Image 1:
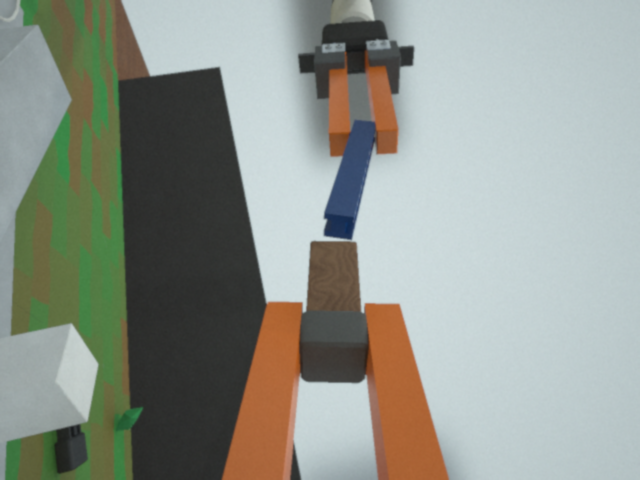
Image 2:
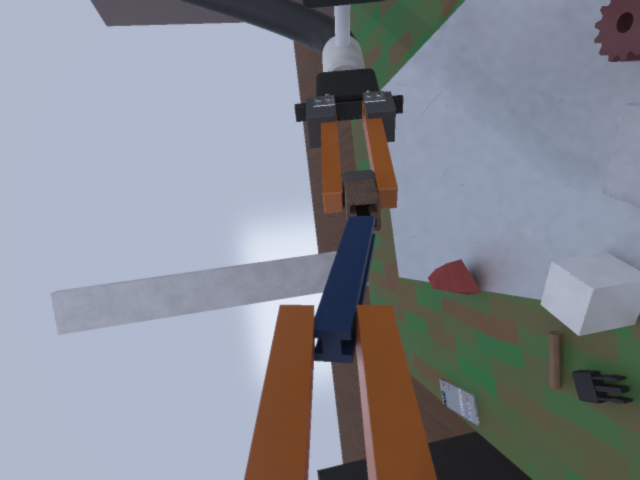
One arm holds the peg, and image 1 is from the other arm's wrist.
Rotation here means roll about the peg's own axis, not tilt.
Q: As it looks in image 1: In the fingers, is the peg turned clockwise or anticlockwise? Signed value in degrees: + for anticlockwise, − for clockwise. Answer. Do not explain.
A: -5
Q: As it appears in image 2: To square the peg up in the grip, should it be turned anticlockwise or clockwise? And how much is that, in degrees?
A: 5 deg clockwise
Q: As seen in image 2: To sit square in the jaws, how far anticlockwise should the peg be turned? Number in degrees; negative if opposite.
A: -5
